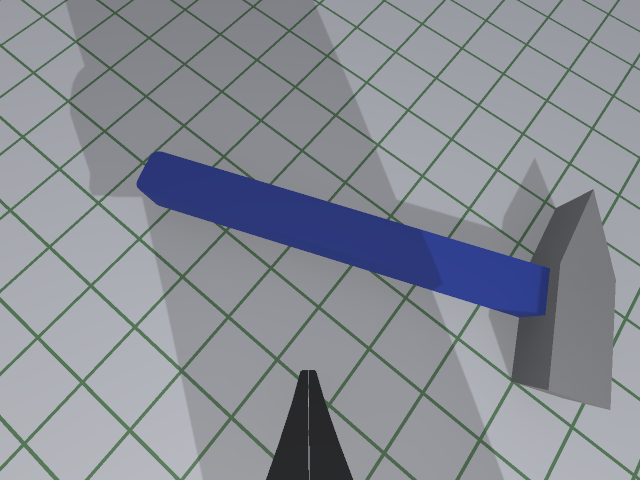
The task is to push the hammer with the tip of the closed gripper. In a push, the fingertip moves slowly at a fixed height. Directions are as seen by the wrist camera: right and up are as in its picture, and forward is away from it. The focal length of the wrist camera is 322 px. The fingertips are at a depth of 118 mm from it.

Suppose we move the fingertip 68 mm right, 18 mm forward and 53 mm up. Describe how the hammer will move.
It slides, and turns clockwise by about 35° (seen from above).

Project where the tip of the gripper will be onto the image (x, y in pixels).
(471, 233)

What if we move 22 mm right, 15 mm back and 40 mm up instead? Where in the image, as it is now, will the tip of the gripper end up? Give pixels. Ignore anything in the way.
(376, 270)
